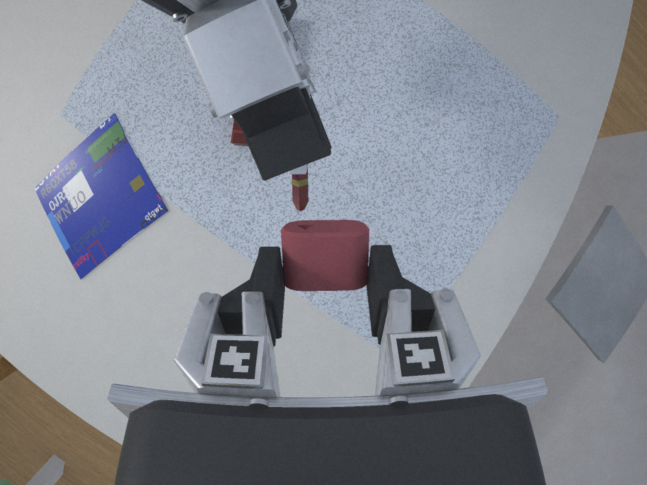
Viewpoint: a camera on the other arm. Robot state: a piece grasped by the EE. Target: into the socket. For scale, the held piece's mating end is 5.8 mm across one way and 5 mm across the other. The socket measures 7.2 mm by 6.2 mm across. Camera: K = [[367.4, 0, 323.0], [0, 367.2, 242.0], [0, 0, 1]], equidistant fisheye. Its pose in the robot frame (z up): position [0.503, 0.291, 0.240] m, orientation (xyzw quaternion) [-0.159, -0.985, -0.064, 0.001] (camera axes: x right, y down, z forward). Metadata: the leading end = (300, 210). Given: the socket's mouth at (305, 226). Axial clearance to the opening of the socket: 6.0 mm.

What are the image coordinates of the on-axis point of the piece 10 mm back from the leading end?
(299, 182)
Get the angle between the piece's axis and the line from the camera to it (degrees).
75.5°
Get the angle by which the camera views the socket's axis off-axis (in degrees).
73.0°
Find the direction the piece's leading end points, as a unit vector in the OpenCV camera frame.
[0.01, 0.94, 0.34]
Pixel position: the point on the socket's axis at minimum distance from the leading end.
(305, 210)
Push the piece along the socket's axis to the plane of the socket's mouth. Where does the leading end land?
(300, 226)
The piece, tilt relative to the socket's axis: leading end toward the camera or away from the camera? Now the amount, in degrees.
0.0°
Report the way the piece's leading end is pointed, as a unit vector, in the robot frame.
[0.29, 0.93, -0.21]
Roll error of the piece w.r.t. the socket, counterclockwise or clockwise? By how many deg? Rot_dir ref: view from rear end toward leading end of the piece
Unclear from this view: somewhere between 22.0° clockwise and 8.0° counterclockwise. A closer look or another angle would help.
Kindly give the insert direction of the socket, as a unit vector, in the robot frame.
[0.29, 0.93, -0.21]
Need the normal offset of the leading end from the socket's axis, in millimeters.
2 mm
